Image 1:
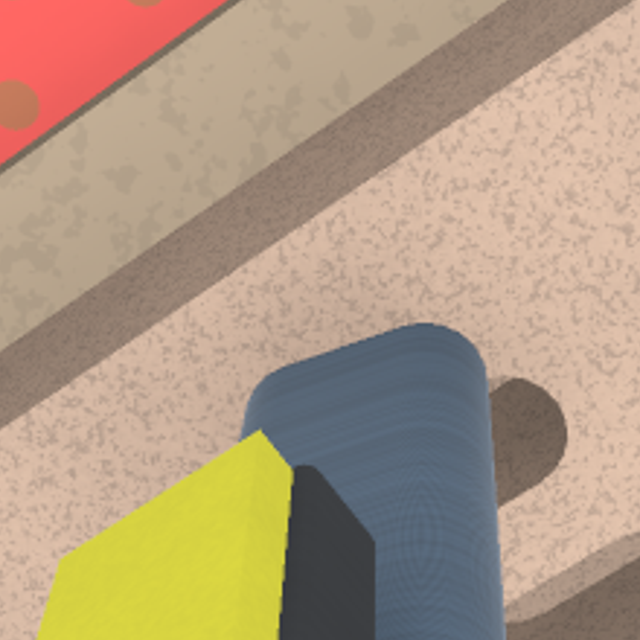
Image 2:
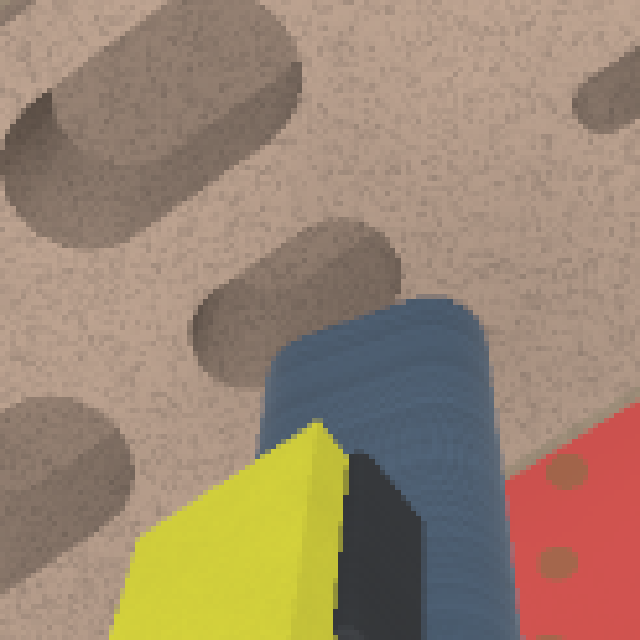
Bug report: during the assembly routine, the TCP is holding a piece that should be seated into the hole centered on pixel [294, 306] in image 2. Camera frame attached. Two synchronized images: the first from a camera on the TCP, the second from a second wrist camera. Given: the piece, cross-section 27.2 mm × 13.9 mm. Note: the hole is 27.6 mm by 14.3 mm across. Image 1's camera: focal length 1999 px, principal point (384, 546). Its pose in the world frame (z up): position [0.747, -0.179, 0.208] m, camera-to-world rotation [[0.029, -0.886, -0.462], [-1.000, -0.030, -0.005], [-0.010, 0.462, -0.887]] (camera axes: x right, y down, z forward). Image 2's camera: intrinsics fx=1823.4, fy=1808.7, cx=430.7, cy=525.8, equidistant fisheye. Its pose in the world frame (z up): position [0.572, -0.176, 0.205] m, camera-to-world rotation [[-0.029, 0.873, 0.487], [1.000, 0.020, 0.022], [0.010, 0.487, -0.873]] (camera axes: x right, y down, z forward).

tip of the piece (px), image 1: (365, 402)
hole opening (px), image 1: (452, 467)
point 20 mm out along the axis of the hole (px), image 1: (456, 551)
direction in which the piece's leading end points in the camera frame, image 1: [0.02, -0.45, 0.89]
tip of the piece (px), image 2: (376, 367)
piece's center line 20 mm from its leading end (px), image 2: (375, 445)
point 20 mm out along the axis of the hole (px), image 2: (283, 376)
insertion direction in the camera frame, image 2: [-0.01, -0.49, 0.87]
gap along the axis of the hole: 0.3 mm
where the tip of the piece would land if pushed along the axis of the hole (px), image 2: (376, 366)
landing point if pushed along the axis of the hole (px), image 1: (365, 401)
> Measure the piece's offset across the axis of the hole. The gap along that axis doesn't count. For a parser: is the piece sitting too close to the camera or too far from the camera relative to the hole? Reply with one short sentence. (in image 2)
It is too far from the camera.
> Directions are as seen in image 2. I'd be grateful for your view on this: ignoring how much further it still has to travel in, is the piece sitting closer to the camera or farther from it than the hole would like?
farther
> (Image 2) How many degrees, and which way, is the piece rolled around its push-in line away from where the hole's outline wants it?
15° clockwise.
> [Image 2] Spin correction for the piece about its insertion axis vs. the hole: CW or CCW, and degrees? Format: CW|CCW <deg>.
CCW 15
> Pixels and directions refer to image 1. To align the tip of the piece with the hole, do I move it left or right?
right
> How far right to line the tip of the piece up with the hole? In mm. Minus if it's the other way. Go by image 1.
+9.4
